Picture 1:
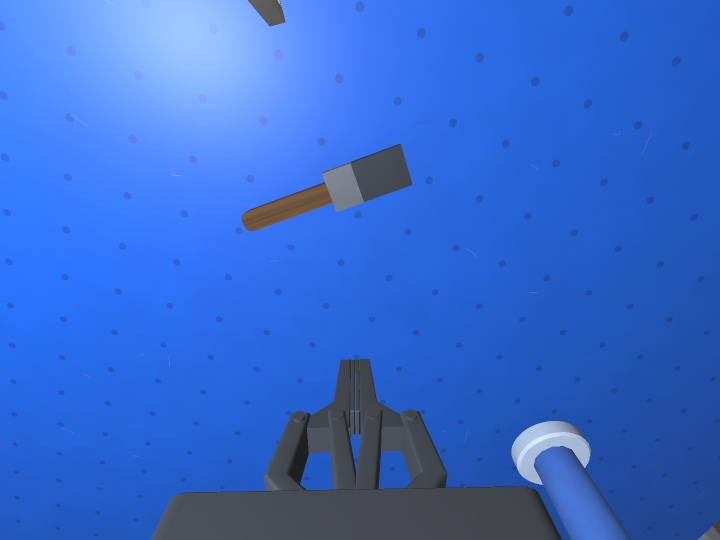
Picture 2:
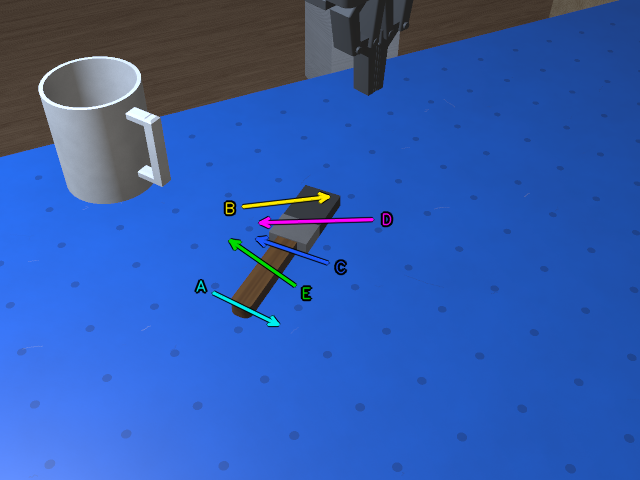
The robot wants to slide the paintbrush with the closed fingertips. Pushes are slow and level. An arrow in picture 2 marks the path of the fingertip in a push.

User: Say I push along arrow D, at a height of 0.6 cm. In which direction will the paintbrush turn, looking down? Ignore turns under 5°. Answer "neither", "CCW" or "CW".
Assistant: CCW
